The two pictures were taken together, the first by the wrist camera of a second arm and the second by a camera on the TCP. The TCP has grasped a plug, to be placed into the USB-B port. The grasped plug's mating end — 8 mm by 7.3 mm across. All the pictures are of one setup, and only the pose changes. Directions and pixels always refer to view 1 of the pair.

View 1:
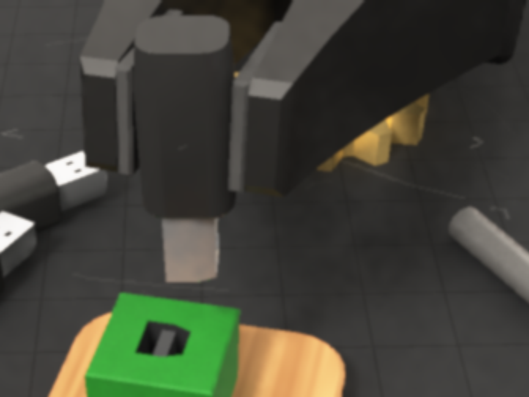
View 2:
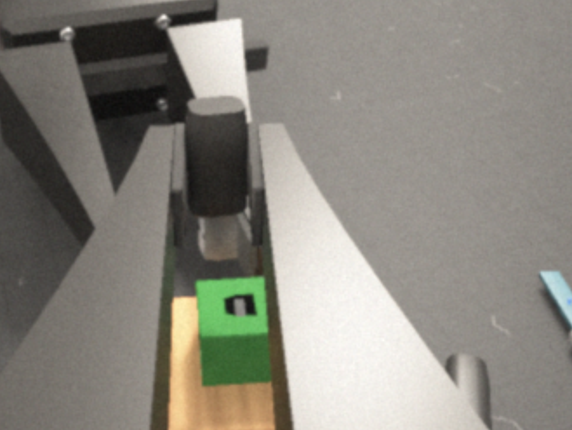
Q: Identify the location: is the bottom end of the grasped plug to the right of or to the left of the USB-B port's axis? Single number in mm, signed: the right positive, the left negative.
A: +4.7

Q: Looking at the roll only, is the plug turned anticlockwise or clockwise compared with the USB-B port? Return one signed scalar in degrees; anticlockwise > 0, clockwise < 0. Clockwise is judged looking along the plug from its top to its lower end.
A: +9

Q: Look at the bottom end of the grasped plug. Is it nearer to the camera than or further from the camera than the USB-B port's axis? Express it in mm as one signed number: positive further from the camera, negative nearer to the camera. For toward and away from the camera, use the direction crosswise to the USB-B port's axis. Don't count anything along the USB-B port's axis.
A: -1.9
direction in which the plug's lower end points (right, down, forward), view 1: [0.05, 0.66, 0.75]

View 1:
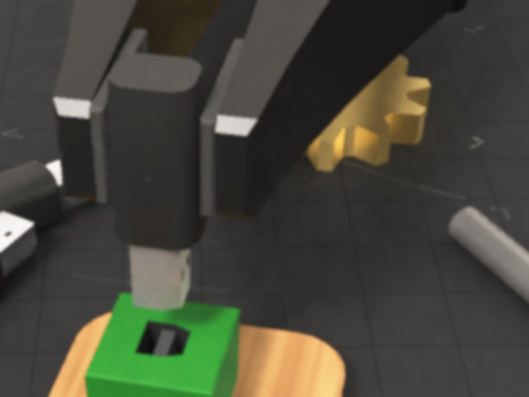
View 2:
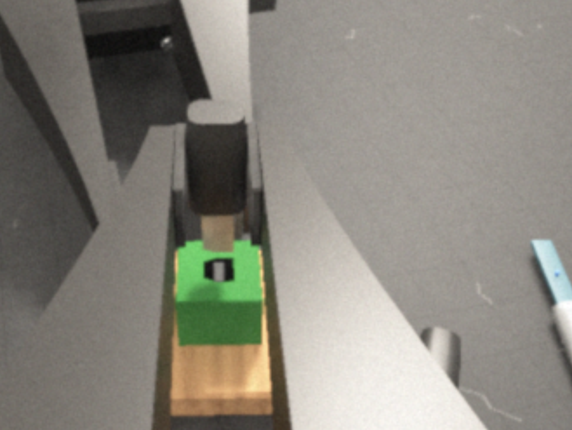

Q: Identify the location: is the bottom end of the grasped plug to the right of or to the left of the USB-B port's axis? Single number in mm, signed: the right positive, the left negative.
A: 0.0

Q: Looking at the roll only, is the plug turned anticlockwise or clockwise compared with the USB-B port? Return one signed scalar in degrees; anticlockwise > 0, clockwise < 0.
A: 0

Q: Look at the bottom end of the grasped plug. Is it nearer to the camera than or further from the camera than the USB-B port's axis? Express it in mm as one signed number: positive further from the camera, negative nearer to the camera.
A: 0.0
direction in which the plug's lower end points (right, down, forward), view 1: [0.02, 0.68, 0.73]

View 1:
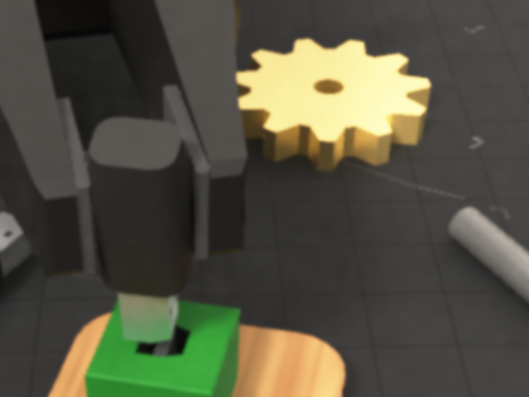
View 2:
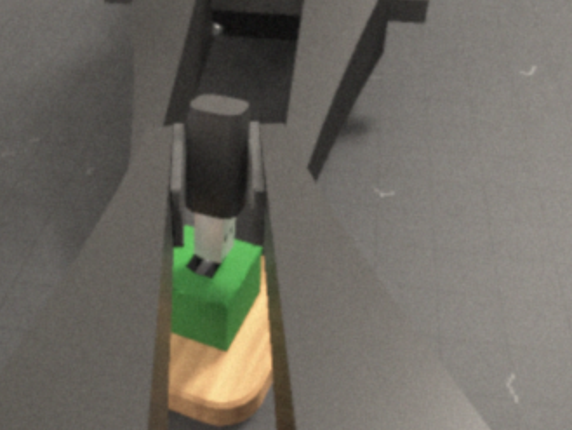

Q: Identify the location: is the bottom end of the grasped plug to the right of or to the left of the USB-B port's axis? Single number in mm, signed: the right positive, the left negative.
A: -1.8

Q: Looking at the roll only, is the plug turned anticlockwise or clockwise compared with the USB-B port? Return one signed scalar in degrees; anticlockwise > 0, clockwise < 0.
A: +2

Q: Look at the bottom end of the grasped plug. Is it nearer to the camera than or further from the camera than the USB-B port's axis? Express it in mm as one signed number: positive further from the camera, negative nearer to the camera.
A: -0.2
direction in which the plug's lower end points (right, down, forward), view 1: [0.04, 0.54, 0.84]
